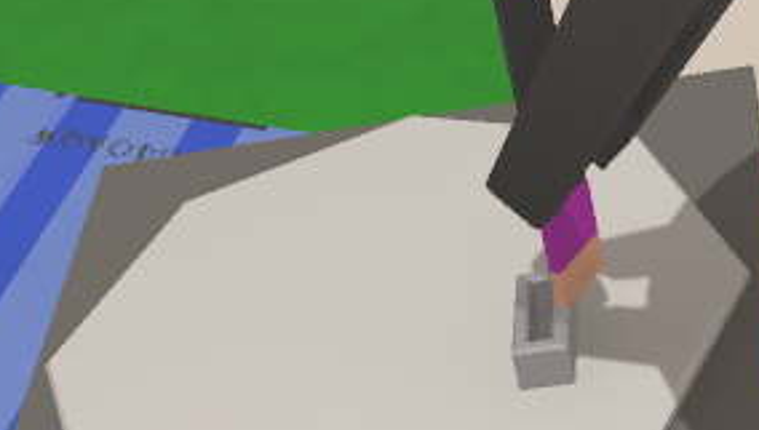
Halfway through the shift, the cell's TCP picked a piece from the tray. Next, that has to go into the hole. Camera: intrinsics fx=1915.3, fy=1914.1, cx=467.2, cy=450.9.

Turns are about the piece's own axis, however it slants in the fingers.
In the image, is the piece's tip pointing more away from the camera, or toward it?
away
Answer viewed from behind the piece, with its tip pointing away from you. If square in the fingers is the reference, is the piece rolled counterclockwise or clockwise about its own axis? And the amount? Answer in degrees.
5° counterclockwise
